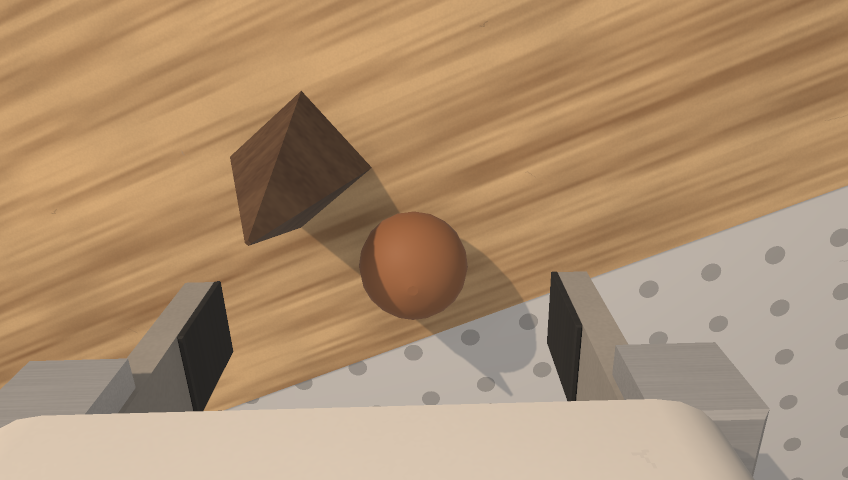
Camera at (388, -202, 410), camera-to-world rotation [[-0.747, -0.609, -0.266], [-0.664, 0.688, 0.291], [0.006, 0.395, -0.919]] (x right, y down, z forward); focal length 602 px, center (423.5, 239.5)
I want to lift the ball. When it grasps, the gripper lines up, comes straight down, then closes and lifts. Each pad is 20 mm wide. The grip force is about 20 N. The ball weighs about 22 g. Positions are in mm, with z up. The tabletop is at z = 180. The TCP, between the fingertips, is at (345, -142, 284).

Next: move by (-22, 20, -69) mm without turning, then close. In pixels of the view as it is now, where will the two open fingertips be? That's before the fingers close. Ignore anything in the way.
(302, 289) and (514, 283)

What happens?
It slips out of the fingers as they lift.

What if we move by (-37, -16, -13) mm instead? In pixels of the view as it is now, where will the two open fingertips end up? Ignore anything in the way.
(391, 334) and (678, 326)

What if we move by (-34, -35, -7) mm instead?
(431, 288) and (742, 279)

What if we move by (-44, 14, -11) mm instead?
(340, 420) and (613, 412)

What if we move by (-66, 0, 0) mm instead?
(431, 457) and (717, 449)

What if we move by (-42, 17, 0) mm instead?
(322, 447) and (611, 439)

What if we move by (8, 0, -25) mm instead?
(229, 252) and (509, 244)

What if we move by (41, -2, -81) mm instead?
(202, 123) and (425, 117)

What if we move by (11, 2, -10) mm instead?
(197, 274) and (504, 266)
